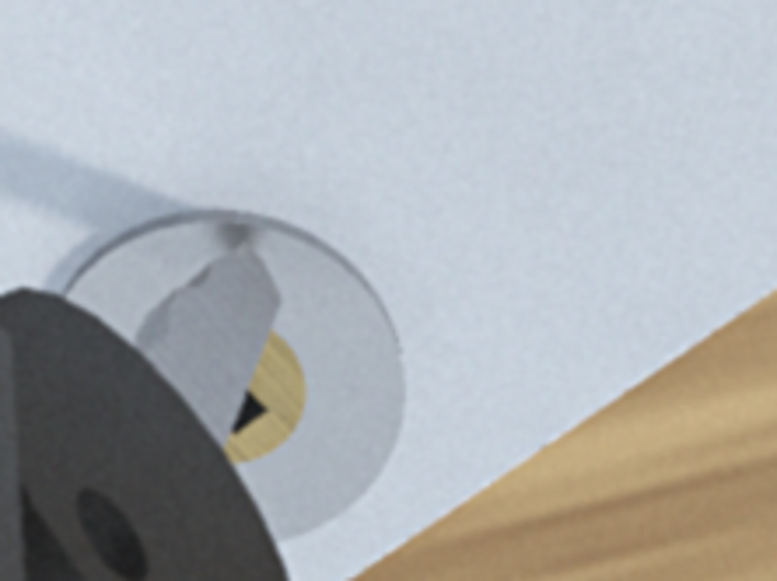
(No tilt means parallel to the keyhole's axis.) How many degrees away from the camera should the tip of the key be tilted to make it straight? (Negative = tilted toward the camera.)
-13°

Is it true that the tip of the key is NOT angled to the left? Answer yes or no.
yes

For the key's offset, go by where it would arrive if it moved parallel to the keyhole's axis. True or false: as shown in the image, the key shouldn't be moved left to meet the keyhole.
False

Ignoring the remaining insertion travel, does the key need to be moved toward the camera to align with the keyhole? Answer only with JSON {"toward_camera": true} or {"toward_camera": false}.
{"toward_camera": false}

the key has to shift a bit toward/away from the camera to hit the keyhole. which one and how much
away, 11.3 mm
